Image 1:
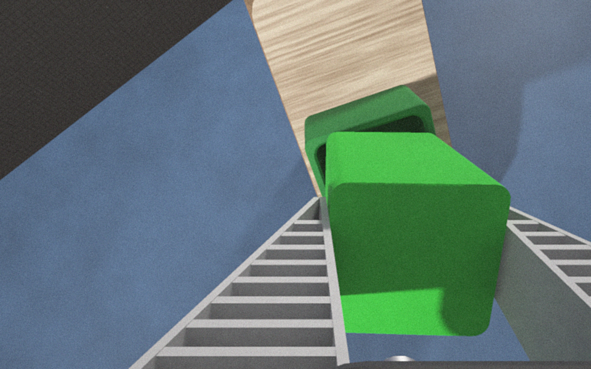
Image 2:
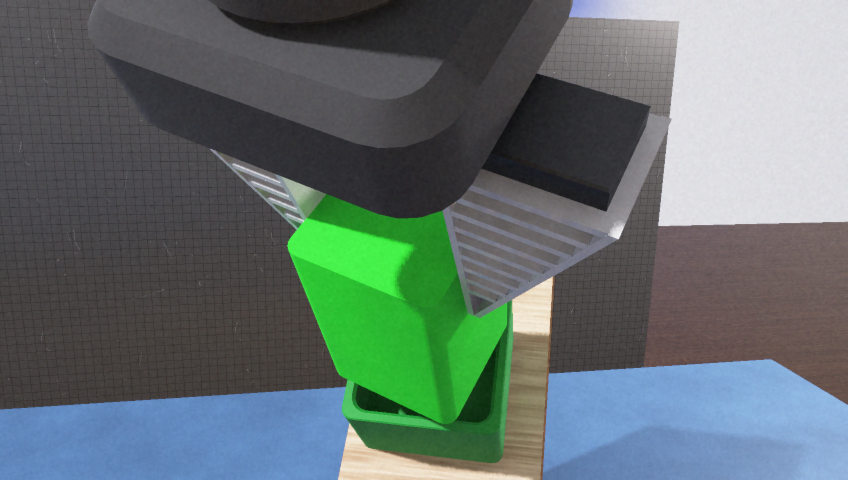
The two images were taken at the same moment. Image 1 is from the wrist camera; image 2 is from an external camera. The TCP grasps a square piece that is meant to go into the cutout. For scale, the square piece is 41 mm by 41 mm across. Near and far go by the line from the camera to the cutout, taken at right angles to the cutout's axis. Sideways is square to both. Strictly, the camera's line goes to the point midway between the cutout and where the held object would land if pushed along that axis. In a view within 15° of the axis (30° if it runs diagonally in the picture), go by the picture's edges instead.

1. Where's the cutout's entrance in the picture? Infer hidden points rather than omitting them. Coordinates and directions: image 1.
[380, 178]
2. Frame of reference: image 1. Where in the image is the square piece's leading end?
[379, 185]
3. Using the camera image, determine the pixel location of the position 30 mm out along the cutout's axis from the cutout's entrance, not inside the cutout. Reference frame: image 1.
[396, 216]
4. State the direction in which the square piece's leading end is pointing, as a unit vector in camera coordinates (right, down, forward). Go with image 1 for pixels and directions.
[0.04, -0.31, 0.95]
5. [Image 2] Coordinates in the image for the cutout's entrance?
[429, 350]
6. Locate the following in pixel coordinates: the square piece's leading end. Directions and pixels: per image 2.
[422, 343]
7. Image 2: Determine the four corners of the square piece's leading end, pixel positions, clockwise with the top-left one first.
[398, 272], [511, 316], [451, 428], [331, 371]
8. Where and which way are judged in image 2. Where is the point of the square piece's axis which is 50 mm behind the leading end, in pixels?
[403, 244]
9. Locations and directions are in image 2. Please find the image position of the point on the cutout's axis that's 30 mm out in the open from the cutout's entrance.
[417, 309]
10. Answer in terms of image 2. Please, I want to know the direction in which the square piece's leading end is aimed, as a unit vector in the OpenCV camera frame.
[0.09, 0.62, 0.78]
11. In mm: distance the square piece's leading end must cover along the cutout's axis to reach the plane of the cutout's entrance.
5.0 mm
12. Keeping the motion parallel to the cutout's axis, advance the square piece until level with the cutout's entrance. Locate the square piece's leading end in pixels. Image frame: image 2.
[424, 350]
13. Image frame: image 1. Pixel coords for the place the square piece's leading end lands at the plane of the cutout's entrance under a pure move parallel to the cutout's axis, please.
[377, 180]
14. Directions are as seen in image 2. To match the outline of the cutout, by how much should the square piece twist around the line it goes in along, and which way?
Anticlockwise, 19°.
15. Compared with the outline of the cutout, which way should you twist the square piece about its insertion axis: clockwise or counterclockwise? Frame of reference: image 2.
Twist it counterclockwise.
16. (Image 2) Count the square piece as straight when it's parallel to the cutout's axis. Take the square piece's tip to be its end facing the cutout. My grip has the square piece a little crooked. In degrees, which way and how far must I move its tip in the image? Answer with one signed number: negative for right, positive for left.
-3°
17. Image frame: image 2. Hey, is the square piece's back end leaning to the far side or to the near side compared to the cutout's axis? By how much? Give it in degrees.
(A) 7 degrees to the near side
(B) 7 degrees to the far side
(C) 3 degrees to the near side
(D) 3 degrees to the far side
B
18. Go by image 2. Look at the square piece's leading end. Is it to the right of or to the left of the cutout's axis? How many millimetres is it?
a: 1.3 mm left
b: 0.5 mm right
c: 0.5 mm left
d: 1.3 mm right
a
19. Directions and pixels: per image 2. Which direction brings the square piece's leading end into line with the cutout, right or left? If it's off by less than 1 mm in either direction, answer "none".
Right
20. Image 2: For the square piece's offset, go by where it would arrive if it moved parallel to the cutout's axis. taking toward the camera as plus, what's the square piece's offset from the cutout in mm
-0.6 mm
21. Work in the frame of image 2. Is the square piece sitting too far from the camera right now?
Yes
